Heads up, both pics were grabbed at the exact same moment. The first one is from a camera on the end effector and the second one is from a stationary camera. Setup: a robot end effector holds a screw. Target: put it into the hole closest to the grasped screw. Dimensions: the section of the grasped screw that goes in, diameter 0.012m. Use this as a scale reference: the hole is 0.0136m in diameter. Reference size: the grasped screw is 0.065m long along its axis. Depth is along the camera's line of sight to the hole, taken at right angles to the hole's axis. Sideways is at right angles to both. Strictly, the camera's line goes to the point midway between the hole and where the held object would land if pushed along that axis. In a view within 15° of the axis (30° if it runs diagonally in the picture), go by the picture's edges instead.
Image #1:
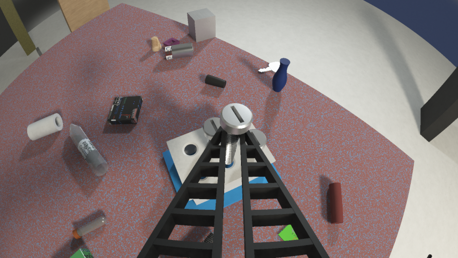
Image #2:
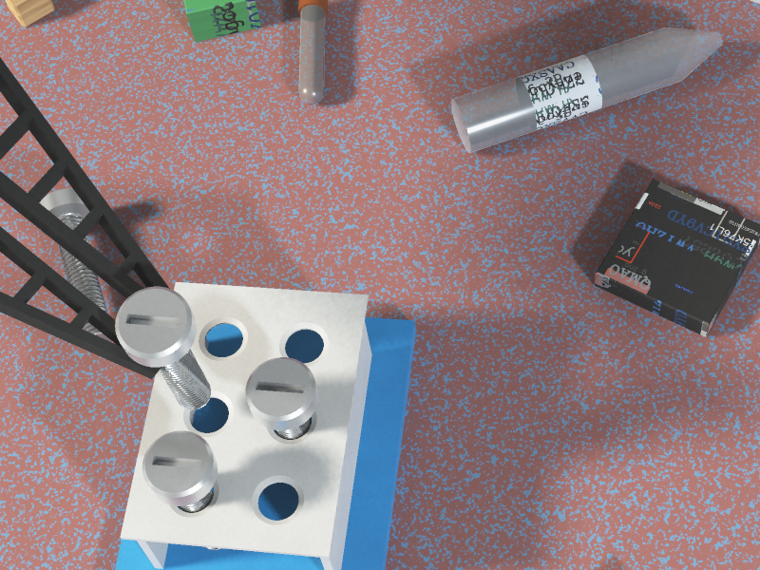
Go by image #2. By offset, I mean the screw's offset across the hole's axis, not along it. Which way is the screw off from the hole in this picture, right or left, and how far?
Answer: Left, 2 mm
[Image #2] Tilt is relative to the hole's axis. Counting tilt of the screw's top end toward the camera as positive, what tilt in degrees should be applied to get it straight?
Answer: -6°
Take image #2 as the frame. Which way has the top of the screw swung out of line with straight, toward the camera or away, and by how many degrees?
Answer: Toward the camera, 6°
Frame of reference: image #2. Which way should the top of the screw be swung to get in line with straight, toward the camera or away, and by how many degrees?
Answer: Away from the camera, 6°
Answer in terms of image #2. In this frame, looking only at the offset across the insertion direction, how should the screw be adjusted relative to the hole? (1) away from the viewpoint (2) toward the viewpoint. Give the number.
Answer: 2
